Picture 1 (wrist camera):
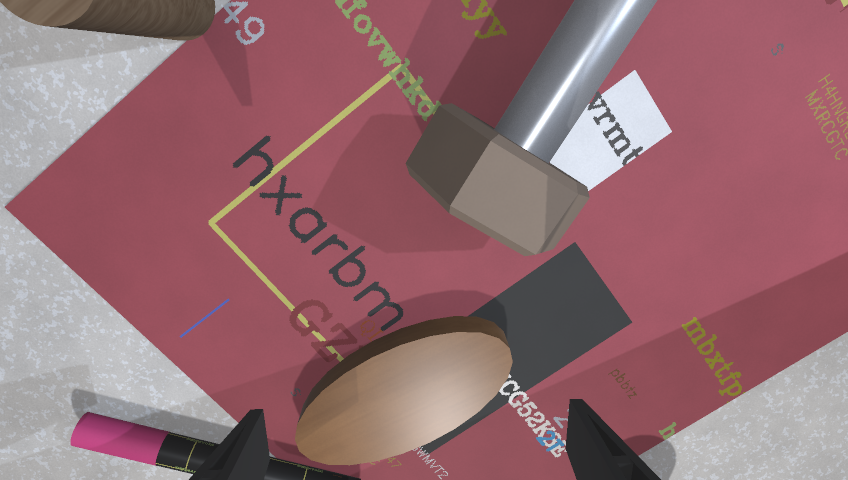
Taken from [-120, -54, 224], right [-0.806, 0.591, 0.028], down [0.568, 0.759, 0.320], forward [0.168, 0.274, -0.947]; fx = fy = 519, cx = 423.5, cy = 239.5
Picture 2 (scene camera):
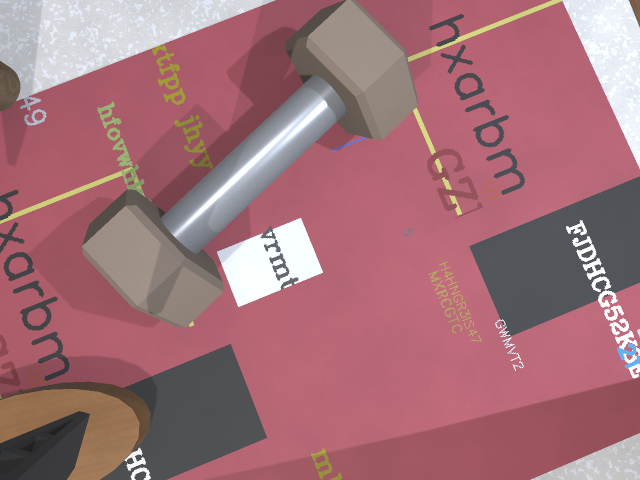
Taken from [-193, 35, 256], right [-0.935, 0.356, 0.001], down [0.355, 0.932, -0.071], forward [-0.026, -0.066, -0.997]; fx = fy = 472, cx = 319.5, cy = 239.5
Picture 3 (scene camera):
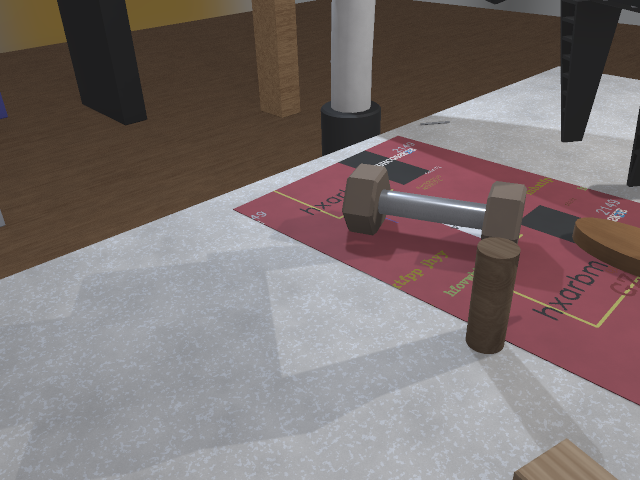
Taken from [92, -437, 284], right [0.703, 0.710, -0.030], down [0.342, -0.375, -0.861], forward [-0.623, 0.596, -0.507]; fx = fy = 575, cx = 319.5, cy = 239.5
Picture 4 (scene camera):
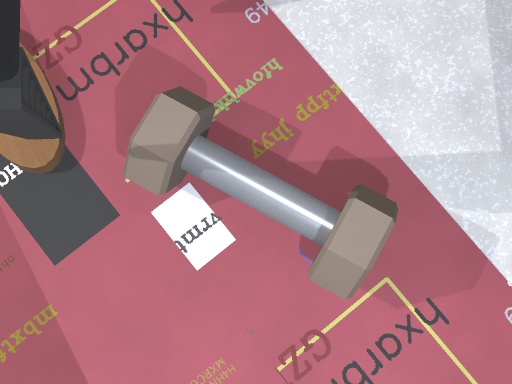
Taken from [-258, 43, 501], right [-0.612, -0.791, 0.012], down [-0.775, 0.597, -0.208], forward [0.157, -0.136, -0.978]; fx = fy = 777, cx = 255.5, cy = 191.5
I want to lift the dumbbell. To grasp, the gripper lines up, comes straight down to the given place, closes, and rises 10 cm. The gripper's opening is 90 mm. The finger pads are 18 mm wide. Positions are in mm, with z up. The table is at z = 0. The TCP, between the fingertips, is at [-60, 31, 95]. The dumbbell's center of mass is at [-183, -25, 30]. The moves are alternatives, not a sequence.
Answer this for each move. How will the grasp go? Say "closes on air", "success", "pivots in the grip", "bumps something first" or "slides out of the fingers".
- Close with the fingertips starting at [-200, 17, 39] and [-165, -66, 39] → slides out of the fingers
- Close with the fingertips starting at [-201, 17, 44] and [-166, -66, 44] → closes on air
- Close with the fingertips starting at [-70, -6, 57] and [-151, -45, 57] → closes on air
